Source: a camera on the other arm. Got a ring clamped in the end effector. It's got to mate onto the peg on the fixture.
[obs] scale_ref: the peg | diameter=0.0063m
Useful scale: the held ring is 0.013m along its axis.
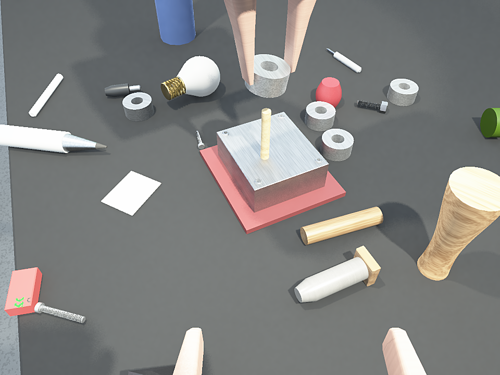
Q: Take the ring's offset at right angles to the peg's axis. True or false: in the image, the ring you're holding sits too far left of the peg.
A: True

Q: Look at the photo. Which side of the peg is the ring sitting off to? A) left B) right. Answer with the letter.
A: A

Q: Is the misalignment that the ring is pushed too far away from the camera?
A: No

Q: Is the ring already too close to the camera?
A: Yes

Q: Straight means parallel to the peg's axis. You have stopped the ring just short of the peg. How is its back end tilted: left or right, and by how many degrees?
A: Right, 9°

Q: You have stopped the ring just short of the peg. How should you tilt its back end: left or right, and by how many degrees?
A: Left, 9°

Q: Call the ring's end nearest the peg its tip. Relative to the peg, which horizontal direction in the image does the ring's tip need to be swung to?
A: Right
